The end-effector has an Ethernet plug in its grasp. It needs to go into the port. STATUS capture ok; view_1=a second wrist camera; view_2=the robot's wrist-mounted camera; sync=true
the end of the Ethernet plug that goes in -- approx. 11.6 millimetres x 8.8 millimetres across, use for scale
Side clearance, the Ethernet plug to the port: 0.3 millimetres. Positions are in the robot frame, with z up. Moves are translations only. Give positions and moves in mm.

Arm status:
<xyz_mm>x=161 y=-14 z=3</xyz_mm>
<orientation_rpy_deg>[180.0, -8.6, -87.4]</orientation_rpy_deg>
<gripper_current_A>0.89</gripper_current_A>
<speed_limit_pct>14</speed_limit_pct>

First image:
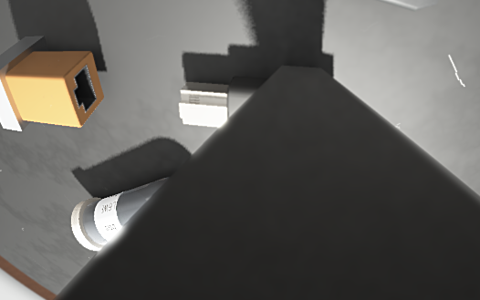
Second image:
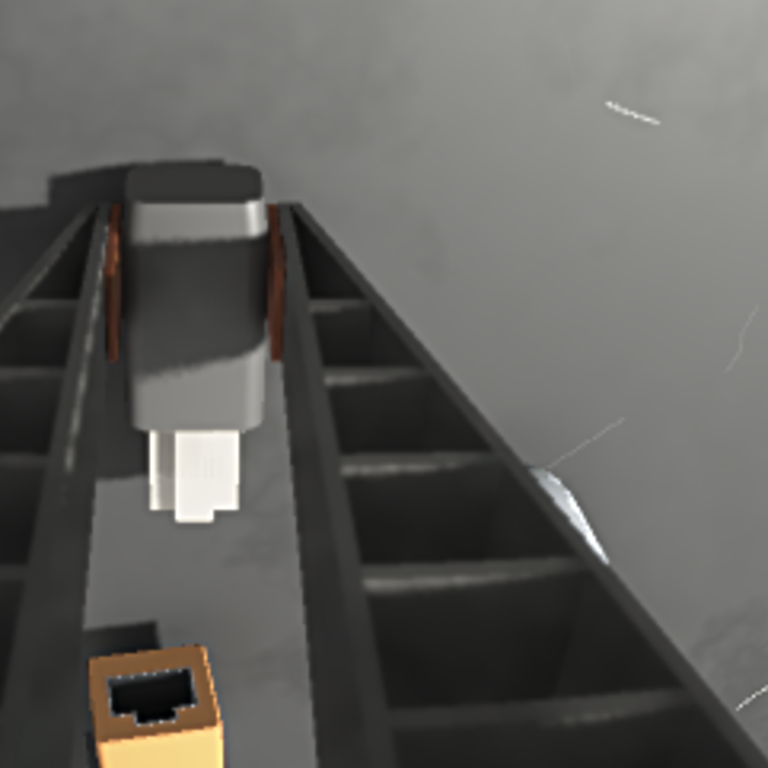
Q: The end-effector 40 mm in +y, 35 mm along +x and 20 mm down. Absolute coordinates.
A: x=196 y=26 z=-17
